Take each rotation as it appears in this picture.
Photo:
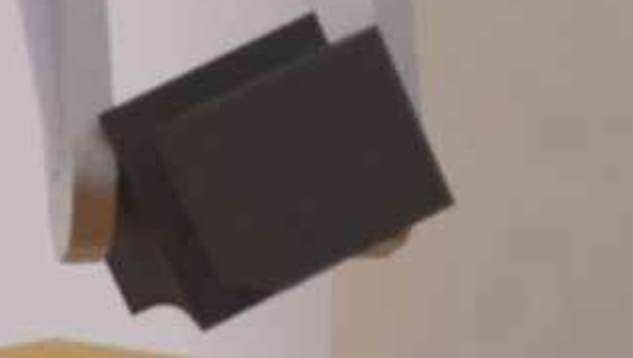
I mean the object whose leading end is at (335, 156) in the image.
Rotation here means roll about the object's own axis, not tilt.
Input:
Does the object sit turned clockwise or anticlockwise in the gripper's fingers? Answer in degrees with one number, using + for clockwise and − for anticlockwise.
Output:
-25
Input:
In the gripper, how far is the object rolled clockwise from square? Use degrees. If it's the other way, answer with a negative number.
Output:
-25
